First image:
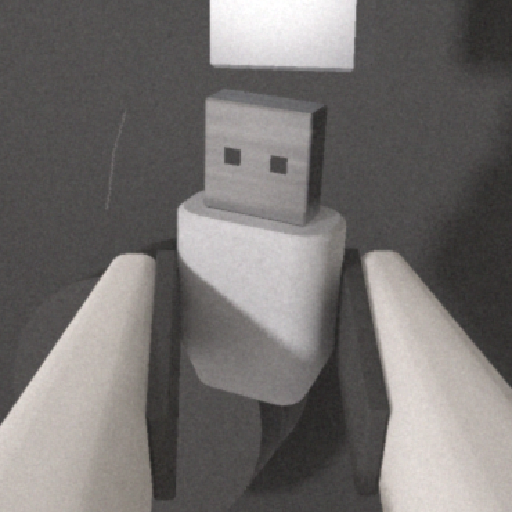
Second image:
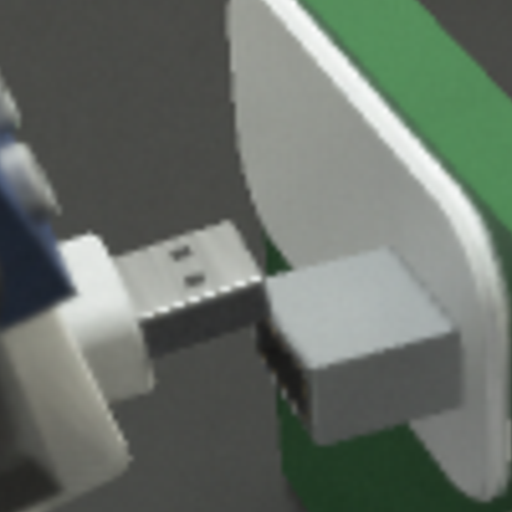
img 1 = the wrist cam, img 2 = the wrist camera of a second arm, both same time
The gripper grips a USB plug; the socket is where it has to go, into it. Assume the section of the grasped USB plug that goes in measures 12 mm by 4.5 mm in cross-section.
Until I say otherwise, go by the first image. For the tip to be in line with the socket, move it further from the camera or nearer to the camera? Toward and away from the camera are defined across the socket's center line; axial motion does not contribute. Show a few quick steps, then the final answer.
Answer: The first image: tip at x=266, y=100, socket at x=292, y=67
The second image: tip at x=253, y=267, socket at x=282, y=363
Let g be the gap along the axis, d the offset away from the first image's camera, and s the offset to the right in the first image
s ≈ -2.8 mm
In the first image it looks 3.3 mm out along the axis: 1.0 g - 0.07 d = 3.3
In the second image it looks -9.2 mm across the axis (down is positive): 0.58 d + 0.81 s = -9.2
Solving: g = 2.5 mm, d = -12.0 mm
Answer: further

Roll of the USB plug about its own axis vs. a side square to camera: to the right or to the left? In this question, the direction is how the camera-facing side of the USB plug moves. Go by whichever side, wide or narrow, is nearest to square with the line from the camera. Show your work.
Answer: Across its tip, its midline runs from x=213, y=92 to x=320, y=109
Square to the camera, that would run from x=207, y=98 to x=324, y=103
So it's rolled about 23° to the left
Answer: left

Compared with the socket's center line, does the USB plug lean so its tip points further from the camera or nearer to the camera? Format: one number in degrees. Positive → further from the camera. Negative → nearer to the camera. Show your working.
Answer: Tip at x=266, y=100
30 mm back along its center line: x=255, y=352
If it were straight, that would be at x=263, y=371
The difference has a component of 15.6 px further from the camera
At about 3.13 px/mm, that's 15.6 / 3.13 = 5.0 mm
Its rear end leans asin(5.0 / 30) = 10° that way, so its tip points nearer to the camera
Answer: -10

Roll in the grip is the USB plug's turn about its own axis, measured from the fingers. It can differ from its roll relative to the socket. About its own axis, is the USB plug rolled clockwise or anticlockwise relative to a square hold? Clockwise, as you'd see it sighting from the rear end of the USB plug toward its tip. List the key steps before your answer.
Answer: Across its tip, its midline runs from x=213, y=92 to x=320, y=109
Square in the fingers, that would run from x=207, y=99 to x=324, y=102
So it's rolled about 26° anticlockwise
Answer: anticlockwise

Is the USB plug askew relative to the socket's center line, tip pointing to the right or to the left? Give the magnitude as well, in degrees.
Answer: 2° right

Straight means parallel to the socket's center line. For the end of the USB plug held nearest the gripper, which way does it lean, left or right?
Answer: left

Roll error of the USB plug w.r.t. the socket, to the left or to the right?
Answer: left
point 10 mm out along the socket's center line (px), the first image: x=291, y=156
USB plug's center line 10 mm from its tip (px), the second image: x=148, y=302
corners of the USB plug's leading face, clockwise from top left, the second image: x=231, y=218, x=264, y=277, x=275, y=318, x=242, y=258
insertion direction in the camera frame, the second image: [0.88, -0.23, 0.42]
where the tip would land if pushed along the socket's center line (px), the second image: x=278, y=261
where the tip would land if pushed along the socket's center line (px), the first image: x=266, y=75

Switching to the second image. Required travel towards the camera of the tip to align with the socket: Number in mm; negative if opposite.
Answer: -7.9

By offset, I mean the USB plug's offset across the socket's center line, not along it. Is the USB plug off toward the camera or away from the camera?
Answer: toward the camera
